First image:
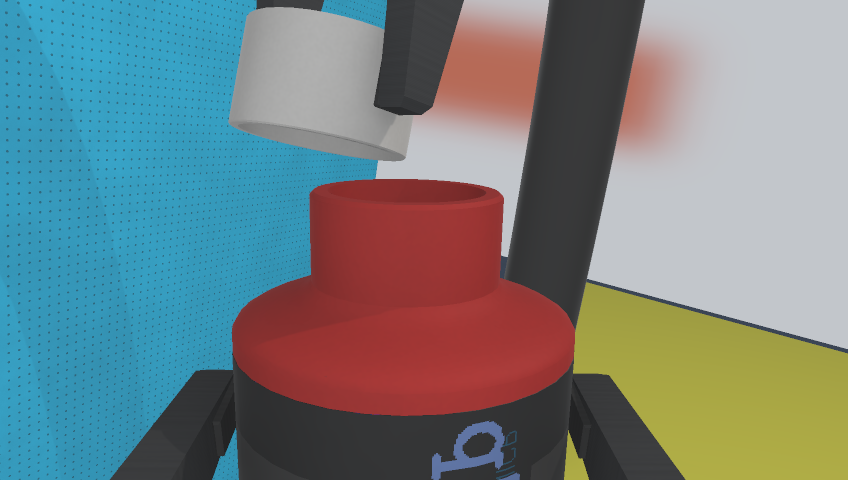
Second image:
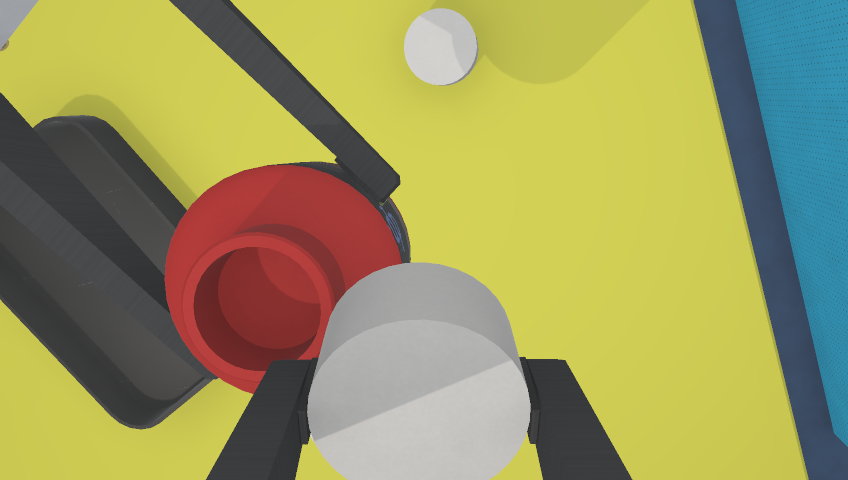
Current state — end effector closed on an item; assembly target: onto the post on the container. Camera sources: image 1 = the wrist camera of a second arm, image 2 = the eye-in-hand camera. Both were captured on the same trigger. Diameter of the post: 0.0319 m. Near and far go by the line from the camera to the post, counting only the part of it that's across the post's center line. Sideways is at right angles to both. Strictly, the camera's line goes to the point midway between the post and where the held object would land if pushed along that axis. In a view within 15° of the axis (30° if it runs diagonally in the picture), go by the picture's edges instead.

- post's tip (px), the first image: (407, 190)
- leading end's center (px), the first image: (319, 143)
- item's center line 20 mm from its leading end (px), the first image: (336, 47)
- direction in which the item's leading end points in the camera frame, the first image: [-0.18, 0.98, 0.03]
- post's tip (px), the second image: (257, 309)
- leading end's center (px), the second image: (418, 346)
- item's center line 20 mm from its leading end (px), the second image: (419, 412)
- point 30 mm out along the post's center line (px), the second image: (201, 360)
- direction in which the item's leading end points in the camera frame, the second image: [-0.01, -0.40, 0.92]
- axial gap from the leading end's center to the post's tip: 5.5 mm
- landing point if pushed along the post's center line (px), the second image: (419, 337)
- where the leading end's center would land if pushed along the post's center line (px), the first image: (319, 169)
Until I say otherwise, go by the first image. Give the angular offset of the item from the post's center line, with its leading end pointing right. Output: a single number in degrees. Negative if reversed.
-10
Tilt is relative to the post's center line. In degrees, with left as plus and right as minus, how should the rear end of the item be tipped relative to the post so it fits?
+10°
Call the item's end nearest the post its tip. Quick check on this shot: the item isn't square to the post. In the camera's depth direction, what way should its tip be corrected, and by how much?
Away from the camera, 10°
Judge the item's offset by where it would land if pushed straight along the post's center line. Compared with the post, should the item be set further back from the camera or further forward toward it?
Further forward
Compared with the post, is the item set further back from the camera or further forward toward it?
Further back
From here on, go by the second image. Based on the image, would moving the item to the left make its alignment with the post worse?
No
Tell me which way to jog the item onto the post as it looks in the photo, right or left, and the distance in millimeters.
Left, 31.7 millimeters
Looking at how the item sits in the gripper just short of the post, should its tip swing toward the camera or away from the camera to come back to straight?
Its tip should swing 12° away from the camera.
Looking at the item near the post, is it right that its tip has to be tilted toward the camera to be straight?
No
